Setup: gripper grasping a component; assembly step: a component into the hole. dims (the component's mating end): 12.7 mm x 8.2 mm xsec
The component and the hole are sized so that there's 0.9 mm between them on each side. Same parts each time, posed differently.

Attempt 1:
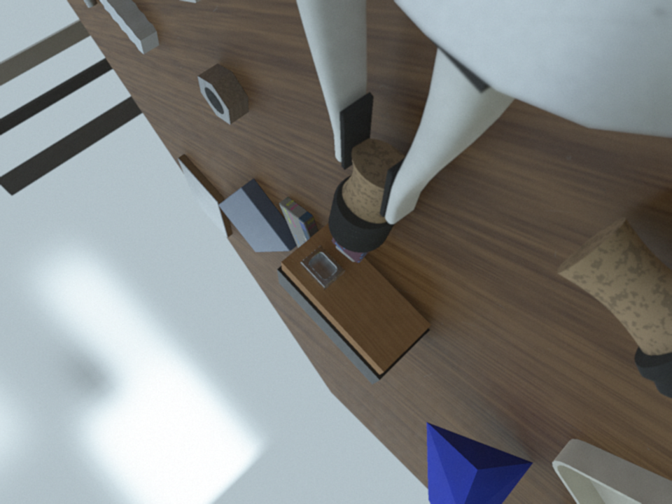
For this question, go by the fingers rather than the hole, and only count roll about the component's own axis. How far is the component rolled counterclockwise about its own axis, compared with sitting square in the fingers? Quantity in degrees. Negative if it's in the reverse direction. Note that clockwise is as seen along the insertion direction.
13
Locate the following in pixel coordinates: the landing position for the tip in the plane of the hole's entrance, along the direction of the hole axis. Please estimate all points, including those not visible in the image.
(344, 268)
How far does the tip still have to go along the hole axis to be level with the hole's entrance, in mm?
30.2 mm

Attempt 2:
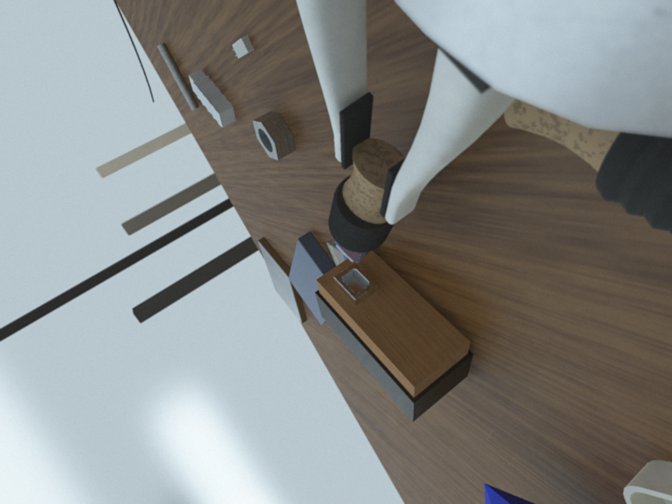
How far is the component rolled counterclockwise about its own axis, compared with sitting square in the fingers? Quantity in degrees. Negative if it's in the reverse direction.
8
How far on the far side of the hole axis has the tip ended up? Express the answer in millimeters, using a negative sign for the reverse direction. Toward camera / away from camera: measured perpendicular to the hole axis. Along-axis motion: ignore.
-2.6
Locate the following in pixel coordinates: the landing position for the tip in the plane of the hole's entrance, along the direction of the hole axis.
(354, 284)
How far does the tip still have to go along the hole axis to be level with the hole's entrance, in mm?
31.6 mm

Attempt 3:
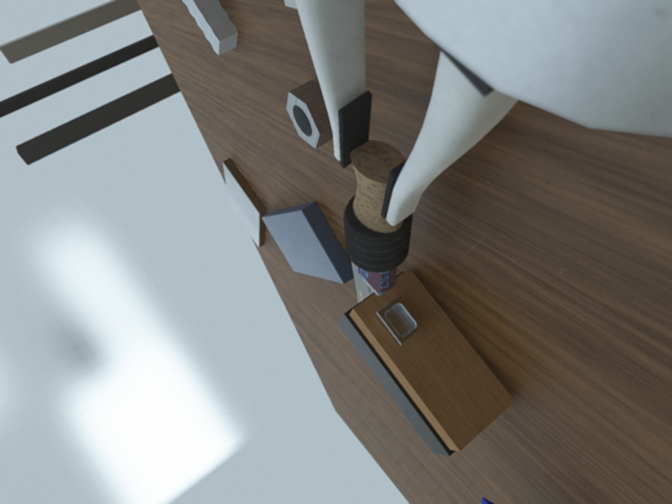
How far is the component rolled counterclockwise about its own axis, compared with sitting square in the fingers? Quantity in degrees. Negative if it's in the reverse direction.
0
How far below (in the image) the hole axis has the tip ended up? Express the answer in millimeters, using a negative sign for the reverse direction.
-15.3
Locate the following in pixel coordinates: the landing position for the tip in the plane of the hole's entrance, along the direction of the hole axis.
(373, 289)
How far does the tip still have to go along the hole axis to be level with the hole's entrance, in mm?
9.4 mm

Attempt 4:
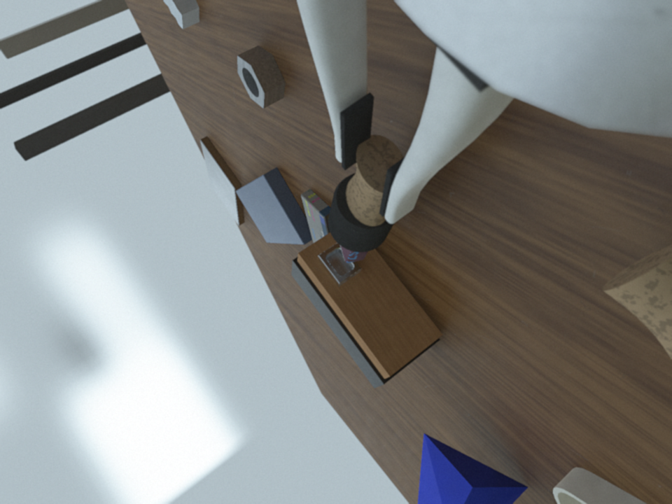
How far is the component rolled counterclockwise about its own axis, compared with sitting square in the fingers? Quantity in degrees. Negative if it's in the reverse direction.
-21
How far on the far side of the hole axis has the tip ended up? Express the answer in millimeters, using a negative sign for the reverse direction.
-1.0
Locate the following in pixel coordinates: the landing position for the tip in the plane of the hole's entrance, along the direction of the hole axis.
(343, 264)
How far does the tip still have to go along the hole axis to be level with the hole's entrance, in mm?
24.6 mm

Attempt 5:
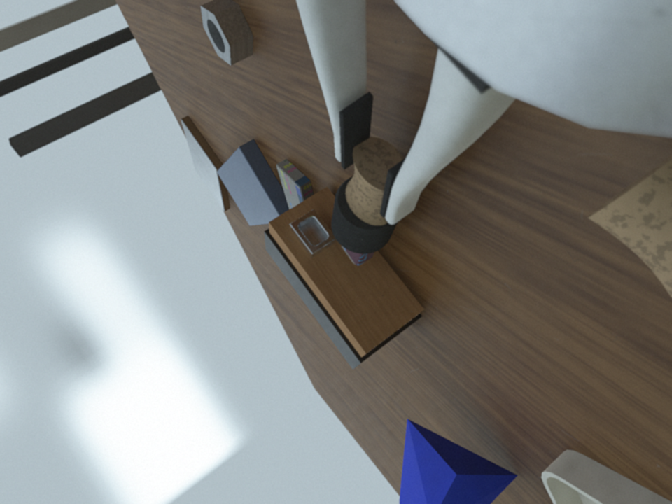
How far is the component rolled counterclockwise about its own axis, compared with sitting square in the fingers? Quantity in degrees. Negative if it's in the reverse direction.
-3
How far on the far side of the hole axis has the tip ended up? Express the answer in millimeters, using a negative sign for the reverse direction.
-6.1
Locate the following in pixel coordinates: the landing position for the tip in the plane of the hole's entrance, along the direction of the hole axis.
(353, 253)
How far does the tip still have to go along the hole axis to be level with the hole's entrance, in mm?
2.9 mm

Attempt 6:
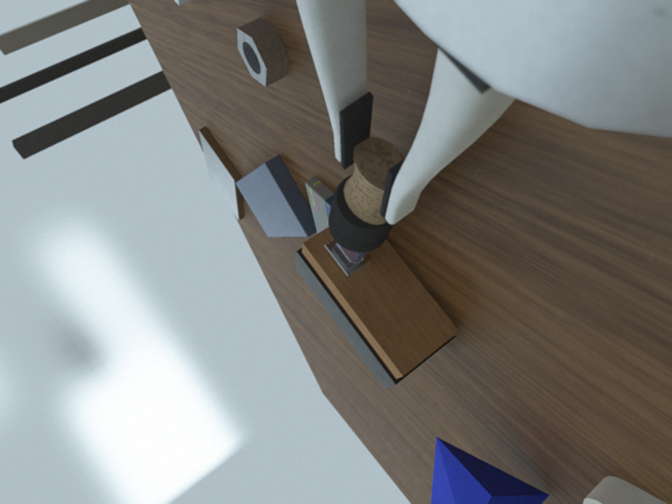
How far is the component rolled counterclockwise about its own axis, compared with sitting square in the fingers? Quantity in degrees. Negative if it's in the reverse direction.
0
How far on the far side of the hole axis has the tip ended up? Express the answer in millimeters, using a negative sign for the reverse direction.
0.0
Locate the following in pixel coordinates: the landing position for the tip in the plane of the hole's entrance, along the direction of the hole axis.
(348, 252)
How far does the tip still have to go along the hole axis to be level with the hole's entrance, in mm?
4.4 mm

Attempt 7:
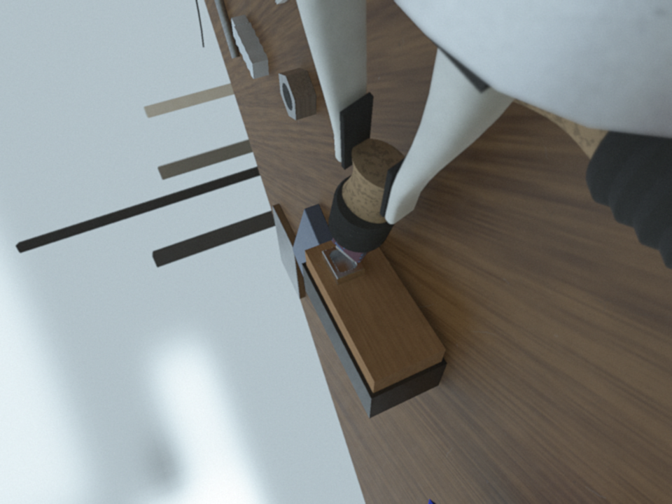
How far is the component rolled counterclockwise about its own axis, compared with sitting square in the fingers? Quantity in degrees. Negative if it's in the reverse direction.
13
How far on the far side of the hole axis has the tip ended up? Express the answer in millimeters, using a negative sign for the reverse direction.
-3.2
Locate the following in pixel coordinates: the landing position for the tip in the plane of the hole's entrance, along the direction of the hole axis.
(349, 264)
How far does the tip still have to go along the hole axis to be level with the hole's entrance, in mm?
12.7 mm

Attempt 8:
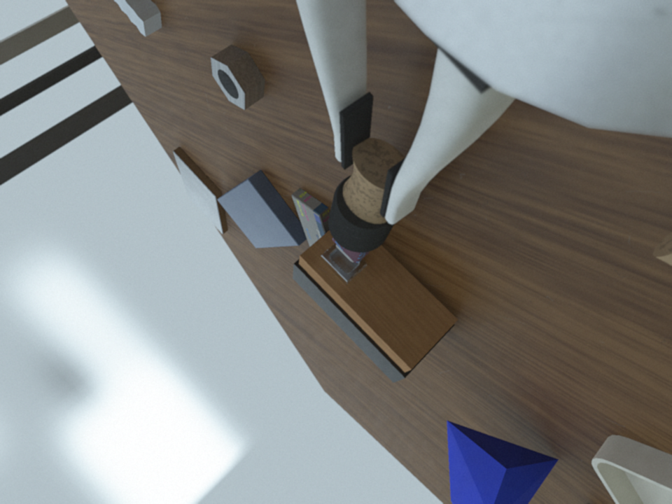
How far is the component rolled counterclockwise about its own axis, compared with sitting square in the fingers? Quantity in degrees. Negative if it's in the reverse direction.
8
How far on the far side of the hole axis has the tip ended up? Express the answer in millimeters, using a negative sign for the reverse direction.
-0.2
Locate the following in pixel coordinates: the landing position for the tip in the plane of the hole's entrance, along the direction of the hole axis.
(345, 259)
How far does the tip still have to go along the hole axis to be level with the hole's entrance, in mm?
15.7 mm
